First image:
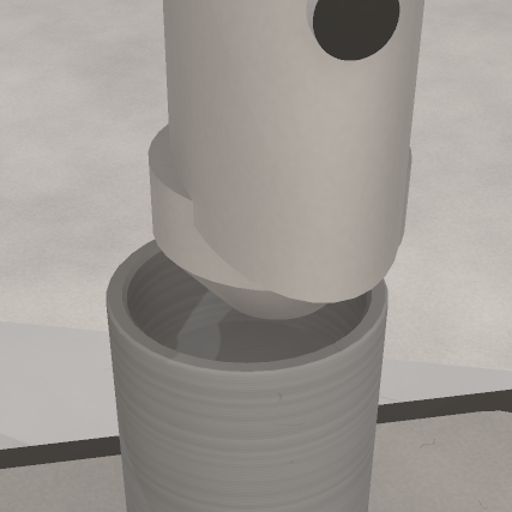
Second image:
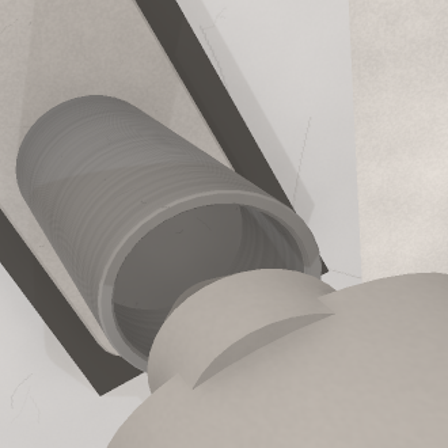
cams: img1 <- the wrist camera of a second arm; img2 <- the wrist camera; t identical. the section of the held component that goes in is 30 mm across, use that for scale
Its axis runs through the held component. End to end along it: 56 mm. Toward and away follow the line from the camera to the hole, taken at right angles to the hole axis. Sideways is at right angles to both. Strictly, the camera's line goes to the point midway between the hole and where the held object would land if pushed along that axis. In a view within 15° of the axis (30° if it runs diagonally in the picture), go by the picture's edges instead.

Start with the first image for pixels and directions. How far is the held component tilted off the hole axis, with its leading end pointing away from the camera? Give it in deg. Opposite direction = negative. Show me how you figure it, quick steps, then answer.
If it were straight, the held component would be seen about 57° from end-on
It's seen about 57° from end-on
Its rear end leans 57 - 57 = 0°
So: 0
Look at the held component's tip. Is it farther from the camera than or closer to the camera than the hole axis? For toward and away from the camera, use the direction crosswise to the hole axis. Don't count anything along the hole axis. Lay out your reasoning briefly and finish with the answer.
The first image: leading end at (276, 288), hole at (246, 288)
The second image: leading end at (212, 316), hole at (210, 292)
Let g be the gap along the axis, d the offset away from the first image's camera, and s the offset to the right in the first image
s ≈ 3.7 mm
In the first image it looks 0.0 mm out along the axis: 0.84 g + 0.54 d - 0.01 s = 0.0
In the second image it looks -2.3 mm across the axis (right is positive): 0.94 d - 0.35 s = -2.3
Solving: g = 0.7 mm, d = -1.1 mm
So: closer
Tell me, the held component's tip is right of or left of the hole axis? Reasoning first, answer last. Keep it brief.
Leading end at (276, 288), hole at (246, 288)
Gap along the axis ≈ 0.7 mm
Pushed straight in, it lands at (276, 293)
Its miss has a component of 29.7 px right
Scale that way ≈ 7.95 px/mm
Offset = 29.7 / 7.95 = 3.7 mm
So: right
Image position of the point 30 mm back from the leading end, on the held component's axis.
(281, 51)
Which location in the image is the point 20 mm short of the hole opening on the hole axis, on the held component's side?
(246, 140)
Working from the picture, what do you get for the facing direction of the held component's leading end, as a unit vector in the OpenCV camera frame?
[0.02, 0.76, 0.65]
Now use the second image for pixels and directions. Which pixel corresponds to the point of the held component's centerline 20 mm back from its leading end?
(308, 422)
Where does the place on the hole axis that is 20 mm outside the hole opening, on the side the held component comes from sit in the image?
(306, 392)
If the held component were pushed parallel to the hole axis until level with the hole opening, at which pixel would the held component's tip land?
(209, 312)
